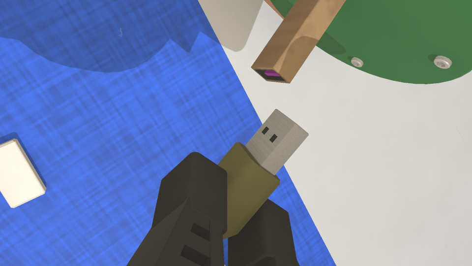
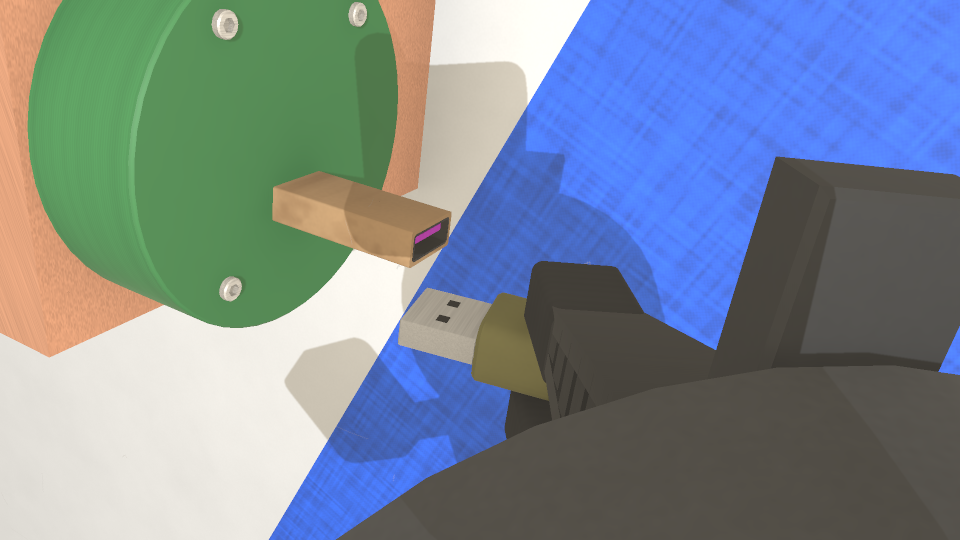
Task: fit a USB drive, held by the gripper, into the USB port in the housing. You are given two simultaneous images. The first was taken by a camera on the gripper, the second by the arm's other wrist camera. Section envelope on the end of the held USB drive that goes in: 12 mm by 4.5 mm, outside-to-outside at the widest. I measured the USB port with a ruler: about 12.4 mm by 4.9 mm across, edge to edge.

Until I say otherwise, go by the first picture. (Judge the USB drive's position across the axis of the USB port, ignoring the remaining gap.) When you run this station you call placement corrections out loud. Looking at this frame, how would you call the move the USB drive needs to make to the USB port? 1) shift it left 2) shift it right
1

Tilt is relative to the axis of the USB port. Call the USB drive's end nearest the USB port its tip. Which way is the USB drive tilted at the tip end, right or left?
Right

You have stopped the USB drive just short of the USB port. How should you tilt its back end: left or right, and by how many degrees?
Right, 5.5°

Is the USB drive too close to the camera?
Yes.

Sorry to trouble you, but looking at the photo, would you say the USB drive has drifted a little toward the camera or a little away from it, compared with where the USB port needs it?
toward

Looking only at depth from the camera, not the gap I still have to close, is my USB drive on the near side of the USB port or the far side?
It's on the near side.

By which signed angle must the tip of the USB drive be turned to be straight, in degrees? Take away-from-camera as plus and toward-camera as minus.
+9.8°
